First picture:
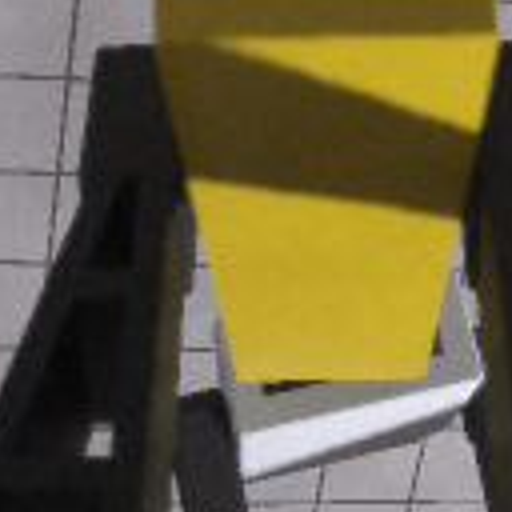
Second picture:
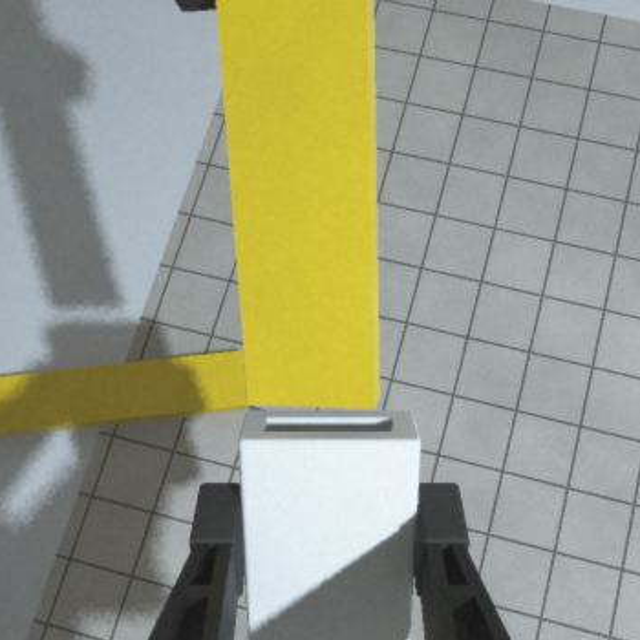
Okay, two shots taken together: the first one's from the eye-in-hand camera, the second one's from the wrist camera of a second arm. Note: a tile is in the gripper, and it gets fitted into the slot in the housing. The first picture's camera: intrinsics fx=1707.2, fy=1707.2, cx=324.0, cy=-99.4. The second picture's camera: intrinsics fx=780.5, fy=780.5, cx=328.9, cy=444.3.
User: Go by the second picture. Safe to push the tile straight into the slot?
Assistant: Not yet. Tilt the tile's back end 2° right and 3° closer to the camera, pivoting on its tip. Twist it 13° counterclockwise, as seen from its back end. Move the tile 2.5 mm right and 0.9 mm farther from the camera. Then slide it straight in.
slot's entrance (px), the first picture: (348, 349)
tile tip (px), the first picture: (331, 355)
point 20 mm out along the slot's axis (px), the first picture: (358, 313)
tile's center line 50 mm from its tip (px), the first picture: (329, 229)
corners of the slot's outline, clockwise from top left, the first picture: (252, 344), (431, 302), (444, 354), (263, 397)
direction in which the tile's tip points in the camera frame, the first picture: [0.01, 0.46, 0.89]
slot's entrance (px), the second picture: (329, 424)
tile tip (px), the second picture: (314, 402)
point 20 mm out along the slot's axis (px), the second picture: (329, 307)
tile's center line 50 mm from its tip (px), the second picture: (298, 66)
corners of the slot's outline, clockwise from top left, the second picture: (266, 417), (392, 417), (394, 431), (263, 431)
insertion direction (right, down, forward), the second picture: [0.00, 0.92, 0.40]
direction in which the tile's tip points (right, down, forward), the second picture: [0.04, 0.93, 0.36]
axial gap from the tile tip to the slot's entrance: 4.3 mm
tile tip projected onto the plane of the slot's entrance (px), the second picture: (314, 426)
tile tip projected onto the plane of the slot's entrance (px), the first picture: (329, 362)
